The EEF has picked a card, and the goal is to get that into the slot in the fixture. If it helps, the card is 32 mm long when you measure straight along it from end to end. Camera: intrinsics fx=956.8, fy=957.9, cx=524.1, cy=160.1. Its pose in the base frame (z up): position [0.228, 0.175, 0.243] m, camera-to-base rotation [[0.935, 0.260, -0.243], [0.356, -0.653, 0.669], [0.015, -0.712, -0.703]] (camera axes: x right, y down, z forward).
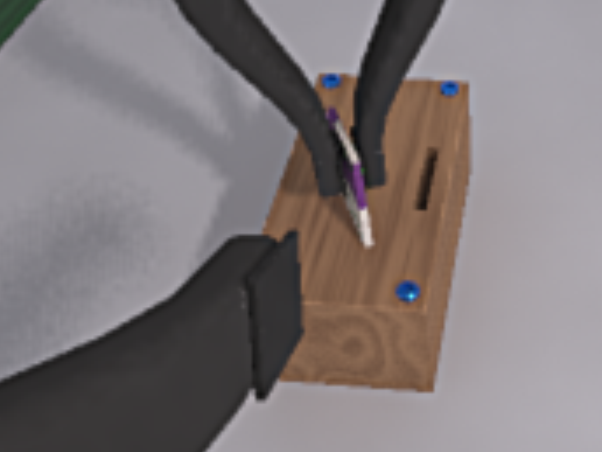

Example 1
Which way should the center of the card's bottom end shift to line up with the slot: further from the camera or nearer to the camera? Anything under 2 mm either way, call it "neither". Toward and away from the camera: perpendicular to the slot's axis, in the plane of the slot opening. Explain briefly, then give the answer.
Leading end at x=356, y=217, slot at x=426, y=177
Gap along the axis ≈ 0.3 mm
Pushed straight in, it lands at x=356, y=218
Its miss has a component of 31.3 px nearer to the camera
Scale that way ≈ 2.5 px/mm
Offset = 31.3 / 2.5 = 12.5 mm
Final answer: further
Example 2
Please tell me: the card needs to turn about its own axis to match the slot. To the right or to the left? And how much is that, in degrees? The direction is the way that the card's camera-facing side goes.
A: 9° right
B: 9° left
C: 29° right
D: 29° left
D
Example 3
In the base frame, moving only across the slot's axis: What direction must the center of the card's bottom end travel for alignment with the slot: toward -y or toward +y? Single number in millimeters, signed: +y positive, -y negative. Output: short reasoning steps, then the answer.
Move to the right ≈ 21.5 mm, along [0.85, 0.52, 0.00]
Move further from the camera ≈ 12.5 mm, along [-0.52, 0.85, 0.00]
y: 21.5 × 0.52 + 12.5 × 0.85 = 21.8 mm
Final answer: +21.8
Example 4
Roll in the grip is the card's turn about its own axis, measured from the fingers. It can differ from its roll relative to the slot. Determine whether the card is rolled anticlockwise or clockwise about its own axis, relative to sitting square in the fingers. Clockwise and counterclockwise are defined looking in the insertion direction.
anticlockwise
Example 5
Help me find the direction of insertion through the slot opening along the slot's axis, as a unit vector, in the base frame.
[0.00, 0.00, -1.00]
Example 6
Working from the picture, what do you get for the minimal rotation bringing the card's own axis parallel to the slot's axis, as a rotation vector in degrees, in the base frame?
[1, 0, 0]
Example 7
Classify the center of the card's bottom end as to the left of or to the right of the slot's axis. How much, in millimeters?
21.5 mm left
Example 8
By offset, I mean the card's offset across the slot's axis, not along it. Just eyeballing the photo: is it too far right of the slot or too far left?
It's too far left.
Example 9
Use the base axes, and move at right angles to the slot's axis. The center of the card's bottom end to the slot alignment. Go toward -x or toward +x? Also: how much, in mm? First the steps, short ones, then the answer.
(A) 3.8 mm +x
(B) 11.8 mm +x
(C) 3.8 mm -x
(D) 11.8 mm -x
Move to the right ≈ 21.5 mm, along [0.85, 0.52, 0.00]
Move further from the camera ≈ 12.5 mm, along [-0.52, 0.85, 0.00]
x: 21.5 × 0.85 + 12.5 × -0.52 = 11.8 mm
Final answer: B
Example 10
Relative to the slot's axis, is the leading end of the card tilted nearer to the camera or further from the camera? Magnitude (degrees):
1° nearer
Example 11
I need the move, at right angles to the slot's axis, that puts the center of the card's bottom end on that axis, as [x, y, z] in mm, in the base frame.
[11.8, 21.9, 0.0]
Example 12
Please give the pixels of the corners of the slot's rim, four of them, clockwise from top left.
x=426, y=147, x=439, y=148, x=426, y=210, x=413, y=209
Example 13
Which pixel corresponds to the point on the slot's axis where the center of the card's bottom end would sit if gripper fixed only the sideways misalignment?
x=426, y=177
